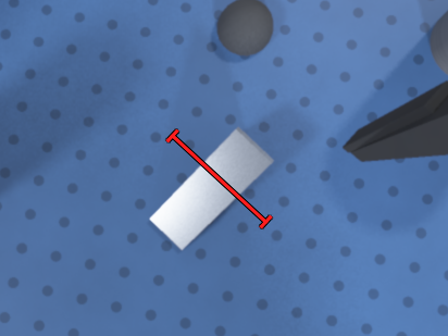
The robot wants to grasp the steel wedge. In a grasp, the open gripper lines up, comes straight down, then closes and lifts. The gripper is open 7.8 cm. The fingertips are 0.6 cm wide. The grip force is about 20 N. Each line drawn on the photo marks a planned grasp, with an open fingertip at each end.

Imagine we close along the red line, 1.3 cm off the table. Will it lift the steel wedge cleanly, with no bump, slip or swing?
Yes
